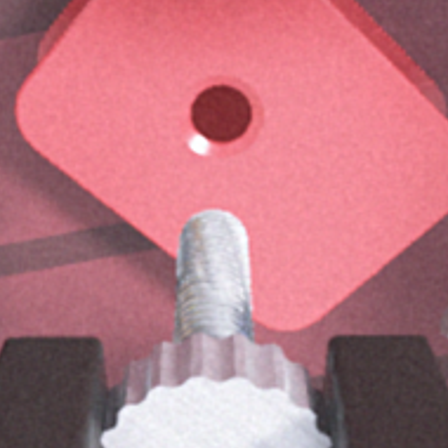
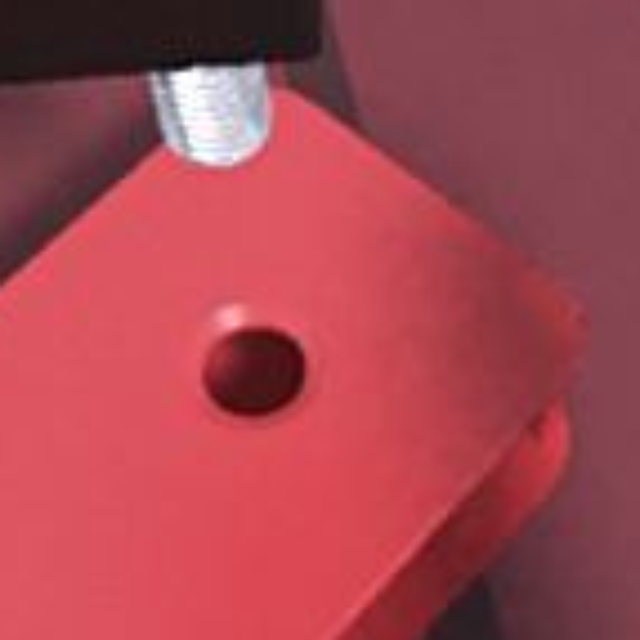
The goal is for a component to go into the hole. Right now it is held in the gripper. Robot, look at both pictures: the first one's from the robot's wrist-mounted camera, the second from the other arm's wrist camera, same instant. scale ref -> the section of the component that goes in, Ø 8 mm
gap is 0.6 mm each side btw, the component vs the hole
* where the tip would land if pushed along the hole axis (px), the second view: (253, 351)
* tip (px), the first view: (212, 238)
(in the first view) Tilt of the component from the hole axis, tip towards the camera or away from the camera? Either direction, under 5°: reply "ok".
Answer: ok
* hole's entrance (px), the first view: (221, 117)
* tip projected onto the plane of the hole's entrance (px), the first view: (211, 117)
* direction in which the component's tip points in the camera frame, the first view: [0.01, -0.60, 0.80]
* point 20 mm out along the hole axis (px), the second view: (234, 247)
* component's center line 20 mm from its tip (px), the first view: (213, 342)
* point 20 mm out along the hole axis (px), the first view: (222, 179)
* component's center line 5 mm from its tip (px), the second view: (209, 82)
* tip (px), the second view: (216, 123)
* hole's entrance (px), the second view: (253, 365)
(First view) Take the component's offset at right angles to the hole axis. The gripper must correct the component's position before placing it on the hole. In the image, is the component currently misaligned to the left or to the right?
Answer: To the left
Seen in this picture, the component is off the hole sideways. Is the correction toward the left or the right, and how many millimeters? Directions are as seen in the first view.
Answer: Toward the right, 1 mm
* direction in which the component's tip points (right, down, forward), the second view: [-0.04, 0.51, 0.86]
